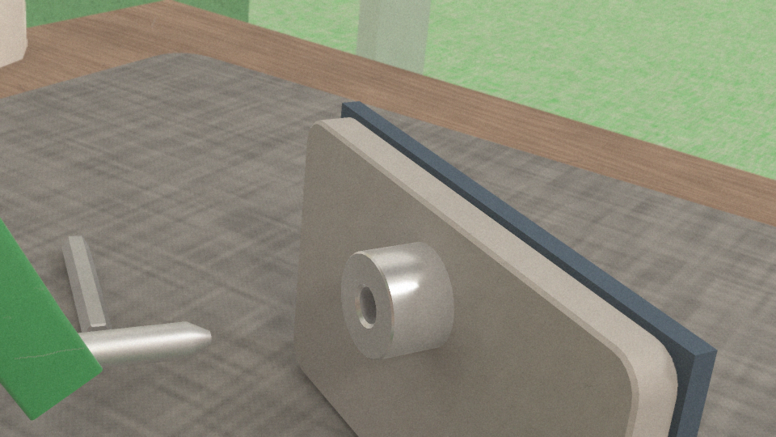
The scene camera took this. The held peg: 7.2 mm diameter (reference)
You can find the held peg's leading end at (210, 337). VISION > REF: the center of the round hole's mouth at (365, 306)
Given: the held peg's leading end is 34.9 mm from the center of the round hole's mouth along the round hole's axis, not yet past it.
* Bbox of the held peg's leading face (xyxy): [208, 330, 211, 344]
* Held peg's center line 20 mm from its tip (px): (104, 349)
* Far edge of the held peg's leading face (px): (208, 337)
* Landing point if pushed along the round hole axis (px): (368, 308)
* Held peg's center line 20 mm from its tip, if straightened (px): (108, 356)
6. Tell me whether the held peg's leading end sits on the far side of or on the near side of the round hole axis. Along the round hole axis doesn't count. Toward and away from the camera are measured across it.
Near side
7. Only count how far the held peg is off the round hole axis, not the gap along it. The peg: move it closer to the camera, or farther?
Farther
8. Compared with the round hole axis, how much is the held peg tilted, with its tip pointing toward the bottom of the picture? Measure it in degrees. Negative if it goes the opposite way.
+4
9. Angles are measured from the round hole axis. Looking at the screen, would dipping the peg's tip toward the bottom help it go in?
No
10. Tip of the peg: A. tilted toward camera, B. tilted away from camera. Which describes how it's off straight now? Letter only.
A
